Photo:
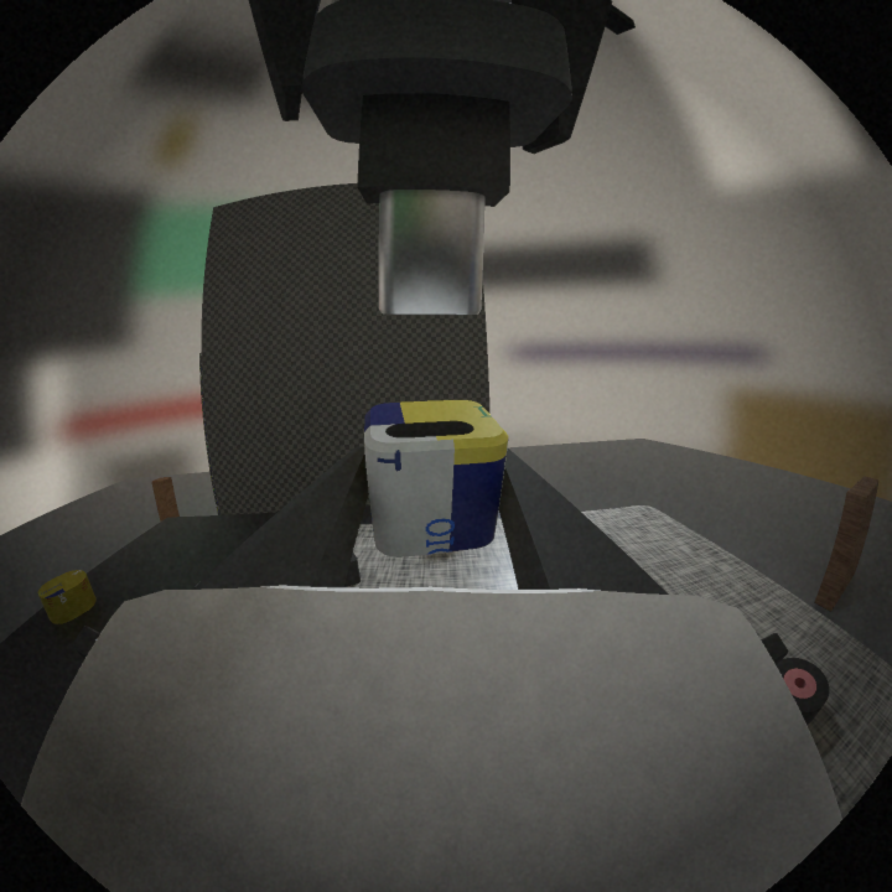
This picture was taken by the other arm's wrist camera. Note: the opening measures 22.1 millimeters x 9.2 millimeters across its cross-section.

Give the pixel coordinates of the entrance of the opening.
(430, 428)

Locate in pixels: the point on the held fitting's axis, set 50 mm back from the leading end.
(435, 91)

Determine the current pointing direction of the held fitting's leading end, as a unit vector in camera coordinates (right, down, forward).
[-0.02, 0.88, 0.48]

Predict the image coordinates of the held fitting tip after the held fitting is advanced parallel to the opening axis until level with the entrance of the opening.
(428, 445)

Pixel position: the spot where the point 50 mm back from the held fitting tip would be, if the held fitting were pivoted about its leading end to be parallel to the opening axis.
(435, 91)

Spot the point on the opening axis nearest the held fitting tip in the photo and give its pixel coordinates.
(432, 310)

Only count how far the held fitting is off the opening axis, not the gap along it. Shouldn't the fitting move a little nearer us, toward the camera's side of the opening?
No

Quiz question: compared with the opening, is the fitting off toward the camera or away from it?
Toward it

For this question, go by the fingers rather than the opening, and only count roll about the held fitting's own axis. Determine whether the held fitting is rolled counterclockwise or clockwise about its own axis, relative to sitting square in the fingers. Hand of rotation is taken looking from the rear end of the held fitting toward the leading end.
Clockwise

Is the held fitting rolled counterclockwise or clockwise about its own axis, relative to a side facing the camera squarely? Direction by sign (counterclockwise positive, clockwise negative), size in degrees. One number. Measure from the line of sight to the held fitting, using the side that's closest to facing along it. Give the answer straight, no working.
3

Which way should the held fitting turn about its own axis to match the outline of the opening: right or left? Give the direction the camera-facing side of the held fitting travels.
Right

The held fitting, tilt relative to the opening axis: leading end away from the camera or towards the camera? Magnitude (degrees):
0 degrees
